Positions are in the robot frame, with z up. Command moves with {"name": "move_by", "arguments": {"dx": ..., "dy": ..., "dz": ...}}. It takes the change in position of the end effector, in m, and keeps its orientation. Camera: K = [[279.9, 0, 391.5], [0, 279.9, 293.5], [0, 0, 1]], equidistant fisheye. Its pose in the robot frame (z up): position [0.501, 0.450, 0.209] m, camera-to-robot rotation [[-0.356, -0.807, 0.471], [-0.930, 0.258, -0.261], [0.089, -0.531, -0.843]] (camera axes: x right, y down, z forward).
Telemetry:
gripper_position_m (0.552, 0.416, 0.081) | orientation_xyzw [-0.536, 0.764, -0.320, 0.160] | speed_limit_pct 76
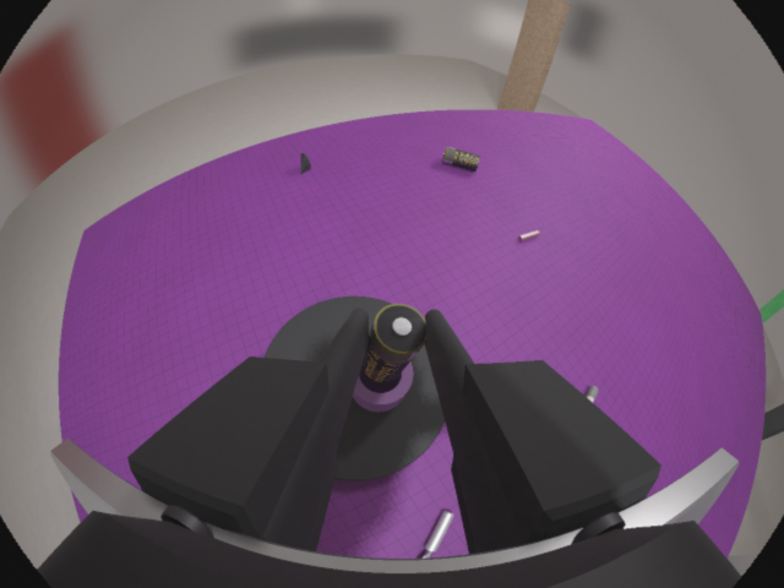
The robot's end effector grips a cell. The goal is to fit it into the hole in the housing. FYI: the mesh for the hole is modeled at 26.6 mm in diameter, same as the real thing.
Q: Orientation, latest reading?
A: [-0.536, 0.764, -0.320, 0.160]
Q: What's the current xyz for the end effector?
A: (0.552, 0.416, 0.081)
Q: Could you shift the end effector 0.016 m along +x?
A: {"name": "move_by", "arguments": {"dx": 0.016, "dy": 0.000, "dz": 0.000}}
